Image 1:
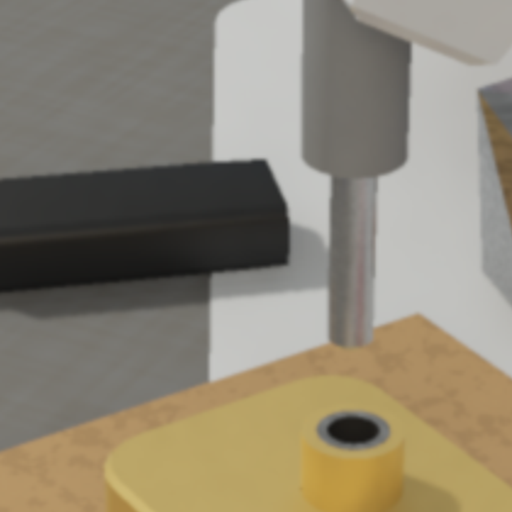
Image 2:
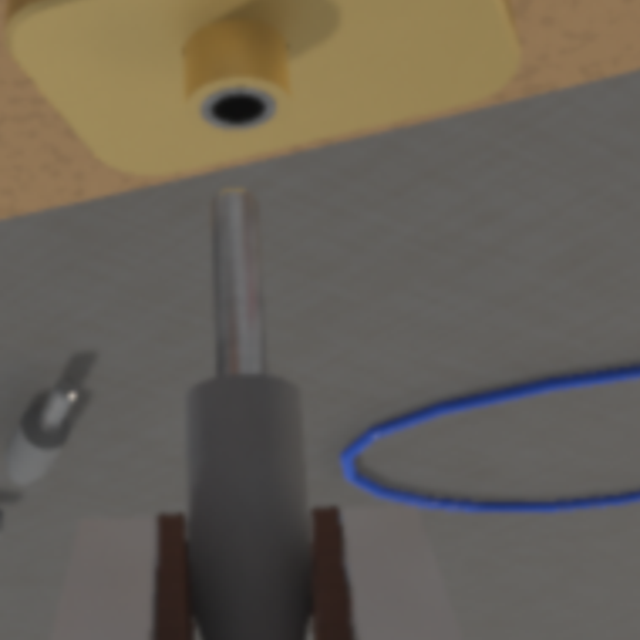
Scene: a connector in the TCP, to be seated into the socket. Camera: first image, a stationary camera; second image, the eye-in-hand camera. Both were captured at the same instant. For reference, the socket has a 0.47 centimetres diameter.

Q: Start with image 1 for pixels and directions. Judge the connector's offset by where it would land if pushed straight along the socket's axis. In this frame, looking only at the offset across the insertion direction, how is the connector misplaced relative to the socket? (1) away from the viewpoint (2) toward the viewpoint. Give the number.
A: 1
